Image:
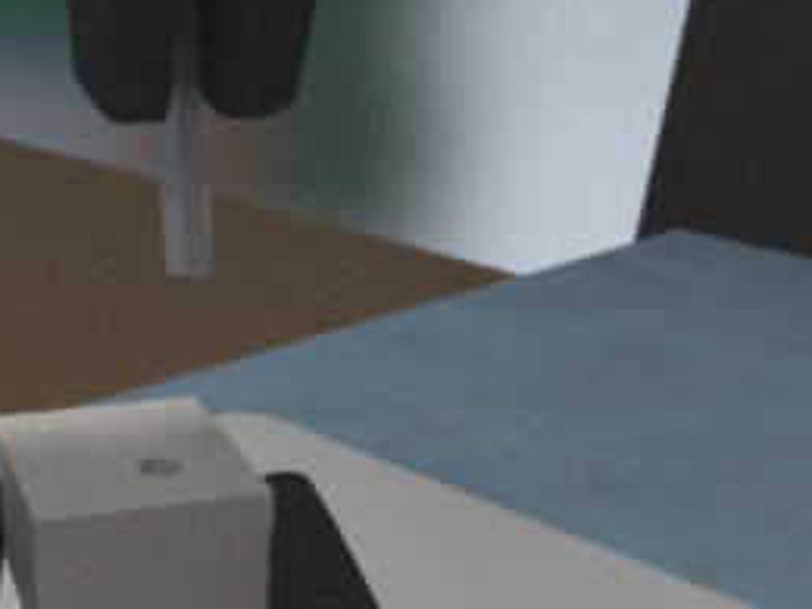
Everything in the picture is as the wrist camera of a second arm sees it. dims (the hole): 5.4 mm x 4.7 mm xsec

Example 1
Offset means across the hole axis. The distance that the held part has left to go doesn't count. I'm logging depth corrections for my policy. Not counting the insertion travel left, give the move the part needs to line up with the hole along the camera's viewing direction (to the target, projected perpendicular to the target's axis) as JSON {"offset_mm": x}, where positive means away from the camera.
{"offset_mm": 10.4}
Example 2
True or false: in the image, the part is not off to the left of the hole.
True
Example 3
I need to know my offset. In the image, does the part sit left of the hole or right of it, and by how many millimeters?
Right of it, 3.2 mm
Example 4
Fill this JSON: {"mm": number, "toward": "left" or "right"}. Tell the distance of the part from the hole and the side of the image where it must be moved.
{"mm": 3.2, "toward": "left"}
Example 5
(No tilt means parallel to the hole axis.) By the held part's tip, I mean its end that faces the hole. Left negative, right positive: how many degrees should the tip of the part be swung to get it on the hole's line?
-3°
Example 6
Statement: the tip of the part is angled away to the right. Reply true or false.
true
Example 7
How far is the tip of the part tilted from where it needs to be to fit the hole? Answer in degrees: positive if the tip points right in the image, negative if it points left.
+3°
